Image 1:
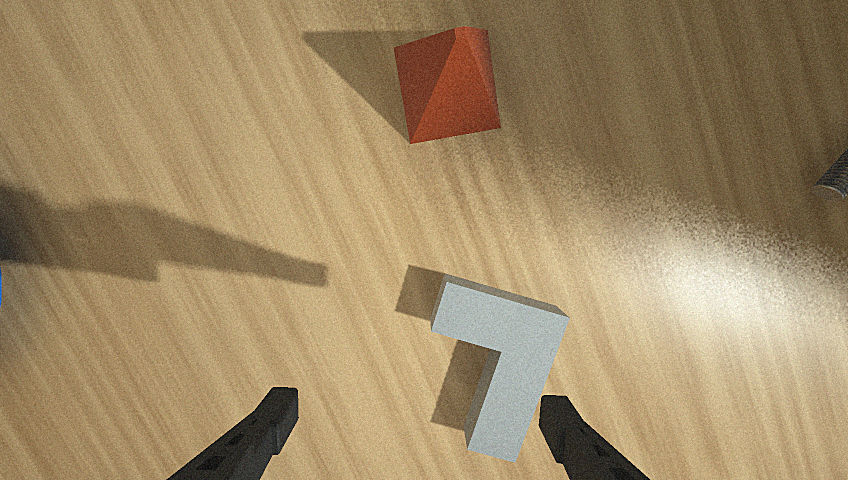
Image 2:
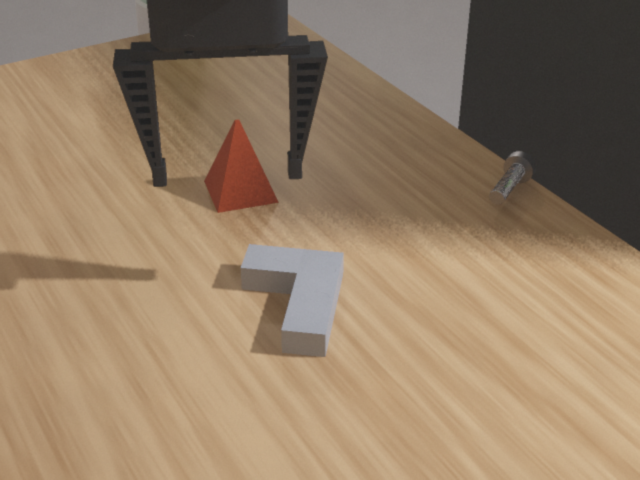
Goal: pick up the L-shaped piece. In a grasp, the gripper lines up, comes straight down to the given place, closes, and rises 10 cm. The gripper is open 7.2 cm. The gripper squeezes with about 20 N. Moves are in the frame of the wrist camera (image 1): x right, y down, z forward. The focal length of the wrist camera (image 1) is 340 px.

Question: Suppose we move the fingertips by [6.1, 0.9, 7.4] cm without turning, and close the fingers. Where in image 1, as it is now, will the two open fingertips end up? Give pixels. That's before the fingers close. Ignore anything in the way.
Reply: [468, 351] and [608, 355]

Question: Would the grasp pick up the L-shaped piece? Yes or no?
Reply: Yes
